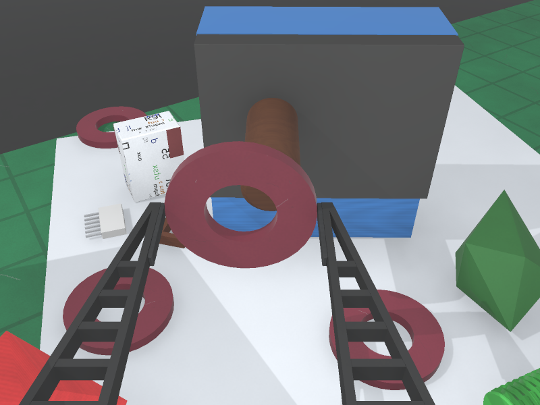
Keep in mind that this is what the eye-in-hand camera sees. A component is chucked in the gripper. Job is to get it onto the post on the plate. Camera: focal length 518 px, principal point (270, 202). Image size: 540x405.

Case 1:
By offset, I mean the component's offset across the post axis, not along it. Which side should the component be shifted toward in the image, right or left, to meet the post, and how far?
Right, 9.7 mm

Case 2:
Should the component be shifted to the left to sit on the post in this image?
No

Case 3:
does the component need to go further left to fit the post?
no

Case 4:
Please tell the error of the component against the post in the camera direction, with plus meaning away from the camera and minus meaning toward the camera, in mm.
-3.3 mm

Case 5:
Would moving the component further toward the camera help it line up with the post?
No

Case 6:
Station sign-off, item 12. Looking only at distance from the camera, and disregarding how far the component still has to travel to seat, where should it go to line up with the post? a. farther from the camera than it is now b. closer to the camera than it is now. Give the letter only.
a
